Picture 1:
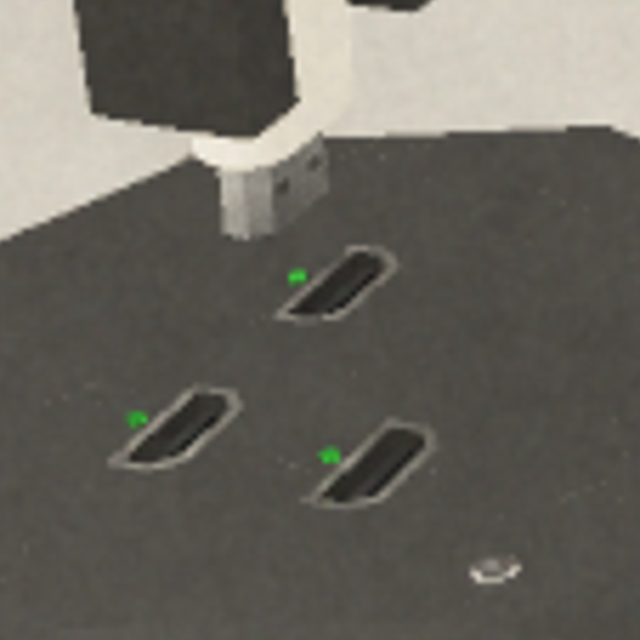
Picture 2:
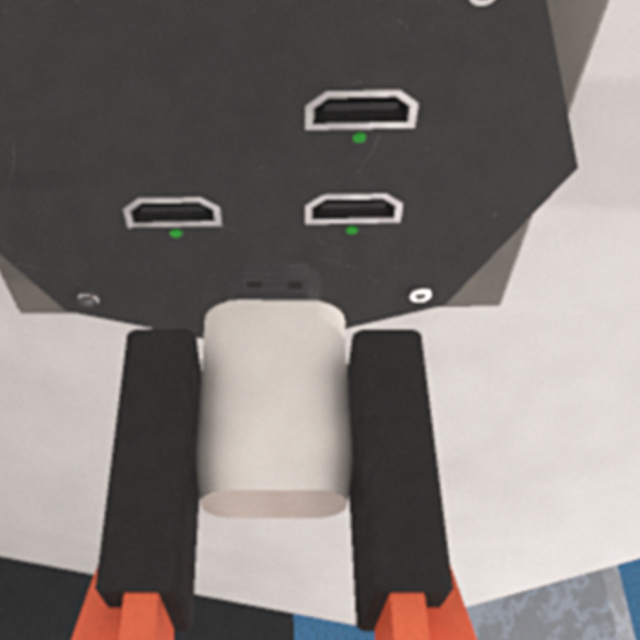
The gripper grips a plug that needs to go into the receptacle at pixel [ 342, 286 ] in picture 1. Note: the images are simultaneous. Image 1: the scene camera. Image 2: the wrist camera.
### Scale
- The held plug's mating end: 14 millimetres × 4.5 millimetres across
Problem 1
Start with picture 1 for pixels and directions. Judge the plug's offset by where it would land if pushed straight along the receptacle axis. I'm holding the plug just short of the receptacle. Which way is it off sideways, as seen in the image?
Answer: Left.
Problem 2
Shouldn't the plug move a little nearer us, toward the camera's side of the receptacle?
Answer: No
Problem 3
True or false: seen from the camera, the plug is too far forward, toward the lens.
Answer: True
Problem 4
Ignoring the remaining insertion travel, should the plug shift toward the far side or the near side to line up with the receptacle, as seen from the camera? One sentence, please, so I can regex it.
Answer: It should shift toward the far side.
